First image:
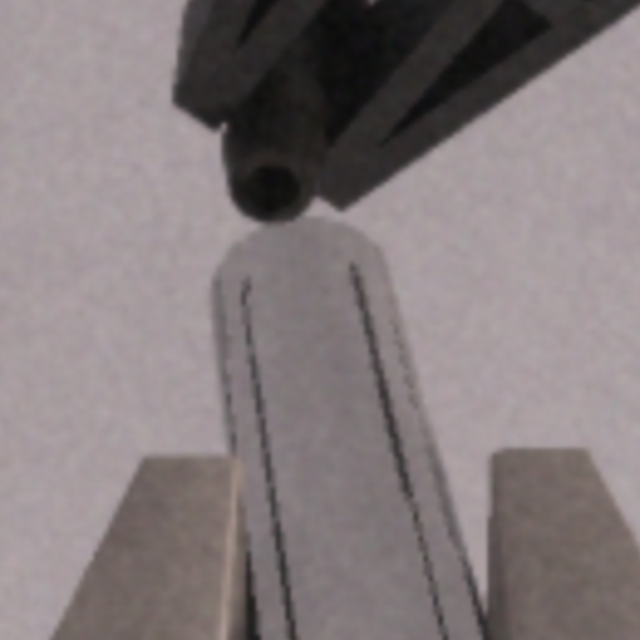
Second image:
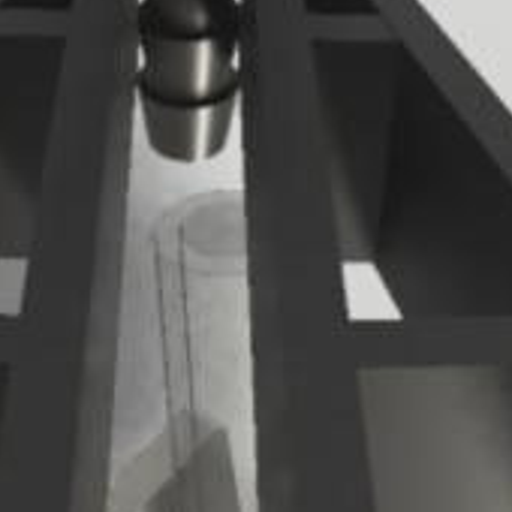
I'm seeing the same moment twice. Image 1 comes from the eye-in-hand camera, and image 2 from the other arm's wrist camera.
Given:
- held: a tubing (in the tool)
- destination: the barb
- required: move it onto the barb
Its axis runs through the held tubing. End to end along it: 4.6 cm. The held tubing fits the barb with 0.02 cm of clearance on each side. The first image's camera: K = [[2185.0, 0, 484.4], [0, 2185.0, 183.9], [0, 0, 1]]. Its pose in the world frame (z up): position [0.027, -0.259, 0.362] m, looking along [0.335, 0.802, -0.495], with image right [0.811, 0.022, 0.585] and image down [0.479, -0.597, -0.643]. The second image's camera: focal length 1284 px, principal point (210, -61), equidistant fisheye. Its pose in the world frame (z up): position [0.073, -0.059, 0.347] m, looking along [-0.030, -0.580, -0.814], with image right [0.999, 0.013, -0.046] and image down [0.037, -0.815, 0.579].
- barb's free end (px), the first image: (272, 187)
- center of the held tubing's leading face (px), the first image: (302, 296)
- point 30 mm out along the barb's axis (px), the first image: (257, 436)
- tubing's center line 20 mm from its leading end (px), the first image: (333, 459)
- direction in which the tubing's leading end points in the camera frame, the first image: [-0.17, -0.46, 0.87]
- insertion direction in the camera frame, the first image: [-0.05, -0.51, 0.86]
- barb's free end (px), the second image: (187, 137)
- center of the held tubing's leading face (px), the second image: (228, 228)
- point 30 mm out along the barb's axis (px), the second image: (185, 389)
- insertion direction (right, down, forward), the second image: [0.02, -0.88, -0.47]
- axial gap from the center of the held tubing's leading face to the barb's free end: 10.3 mm
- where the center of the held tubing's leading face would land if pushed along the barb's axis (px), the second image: (231, 132)
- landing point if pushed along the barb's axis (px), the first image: (305, 219)
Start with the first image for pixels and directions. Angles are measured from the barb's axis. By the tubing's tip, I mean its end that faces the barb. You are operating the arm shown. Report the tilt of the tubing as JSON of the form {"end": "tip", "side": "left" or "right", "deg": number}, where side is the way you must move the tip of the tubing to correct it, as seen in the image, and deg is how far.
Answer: {"end": "tip", "side": "right", "deg": 6}
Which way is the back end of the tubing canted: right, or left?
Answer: It's canted right.
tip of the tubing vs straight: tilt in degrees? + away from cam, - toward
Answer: +3°
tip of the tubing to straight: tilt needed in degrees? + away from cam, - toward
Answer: -3°
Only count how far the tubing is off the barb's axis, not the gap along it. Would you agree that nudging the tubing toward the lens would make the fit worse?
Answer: No
